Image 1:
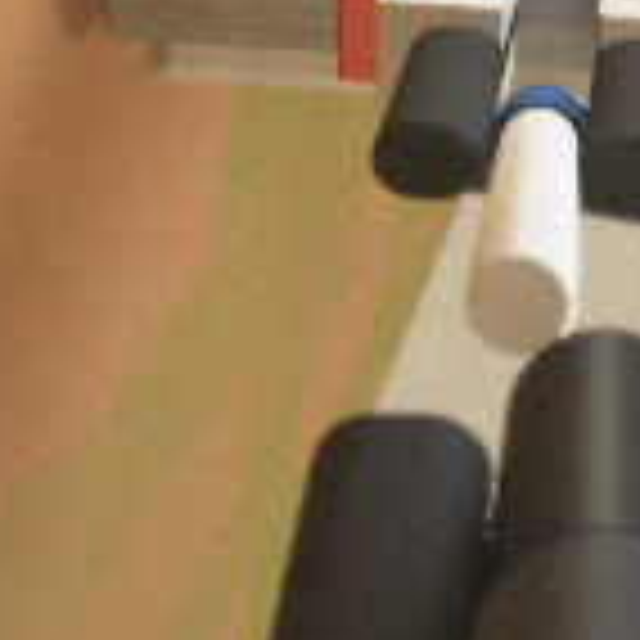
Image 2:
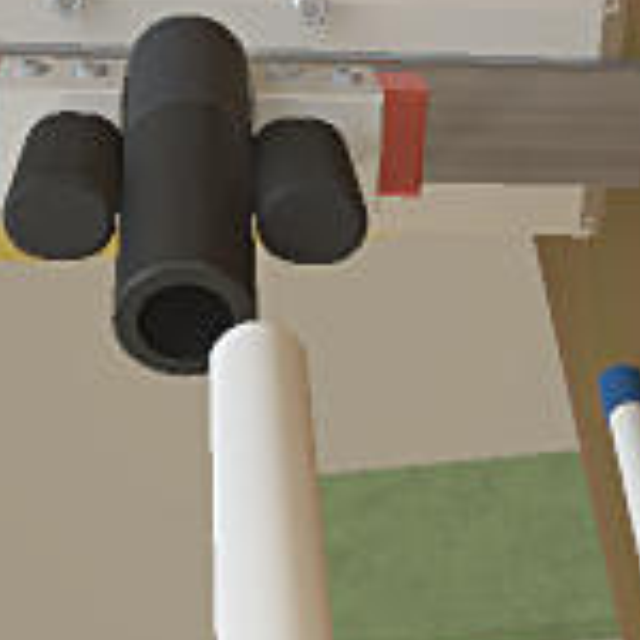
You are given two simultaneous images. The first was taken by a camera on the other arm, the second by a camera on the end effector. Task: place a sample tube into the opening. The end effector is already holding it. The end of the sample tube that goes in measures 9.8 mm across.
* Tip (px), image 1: (519, 306)
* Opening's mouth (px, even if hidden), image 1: (603, 420)
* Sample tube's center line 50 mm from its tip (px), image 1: (535, 171)
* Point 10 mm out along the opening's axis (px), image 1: (603, 372)
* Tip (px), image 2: (258, 354)
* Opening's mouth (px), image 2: (185, 322)
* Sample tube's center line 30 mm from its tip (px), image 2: (271, 583)
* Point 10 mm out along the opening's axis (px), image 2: (184, 382)
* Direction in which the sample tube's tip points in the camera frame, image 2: [-0.06, -0.64, 0.77]
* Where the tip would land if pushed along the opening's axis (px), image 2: (255, 284)
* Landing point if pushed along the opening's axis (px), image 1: (512, 356)
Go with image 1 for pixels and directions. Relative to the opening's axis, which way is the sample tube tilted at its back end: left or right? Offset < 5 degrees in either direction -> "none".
none
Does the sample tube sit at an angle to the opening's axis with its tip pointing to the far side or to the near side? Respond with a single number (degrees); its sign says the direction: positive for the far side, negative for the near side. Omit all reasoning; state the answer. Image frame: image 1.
-2
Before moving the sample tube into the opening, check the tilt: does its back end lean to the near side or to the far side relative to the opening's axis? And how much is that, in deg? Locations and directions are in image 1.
Far side, 2 degrees
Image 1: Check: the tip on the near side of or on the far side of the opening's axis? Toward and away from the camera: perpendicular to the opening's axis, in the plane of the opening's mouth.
Near side
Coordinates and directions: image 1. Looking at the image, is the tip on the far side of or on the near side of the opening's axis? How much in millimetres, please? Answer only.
Near side, 4.8 mm
